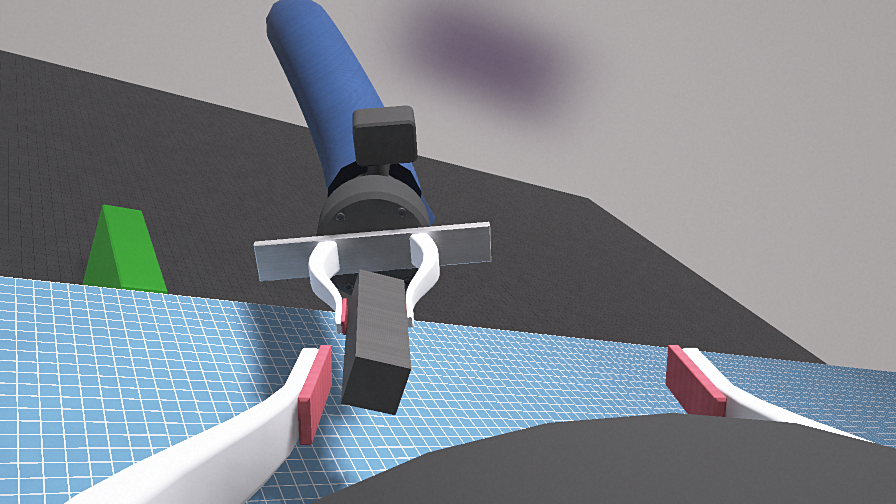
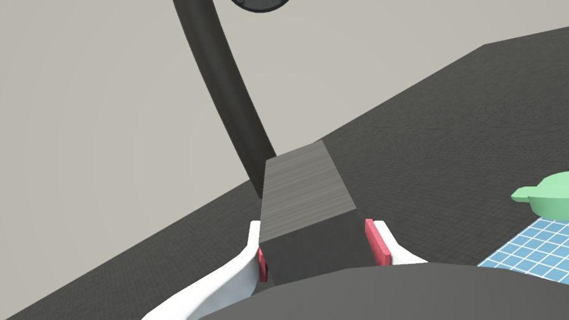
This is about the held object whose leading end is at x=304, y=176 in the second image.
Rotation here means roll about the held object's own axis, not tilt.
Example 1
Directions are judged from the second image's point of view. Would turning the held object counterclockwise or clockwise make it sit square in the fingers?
clockwise
